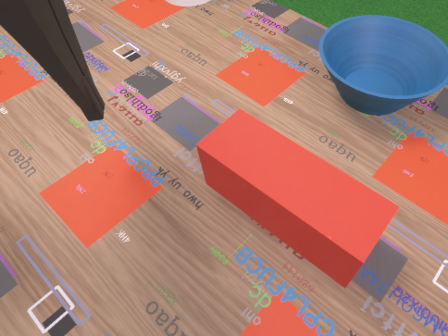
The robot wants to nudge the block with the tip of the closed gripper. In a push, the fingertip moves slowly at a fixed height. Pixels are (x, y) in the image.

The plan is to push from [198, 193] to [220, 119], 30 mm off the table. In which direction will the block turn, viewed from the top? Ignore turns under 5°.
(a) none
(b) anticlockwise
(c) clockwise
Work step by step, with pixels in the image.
In the image, it goes mostly up.
The center of mass is at [289, 193]. Projected to the push's height, it's at [290, 189].
The push's line passes left of the center of mass.
Pushing up, left of the center of mass, turns it clockwise.
Answer: c
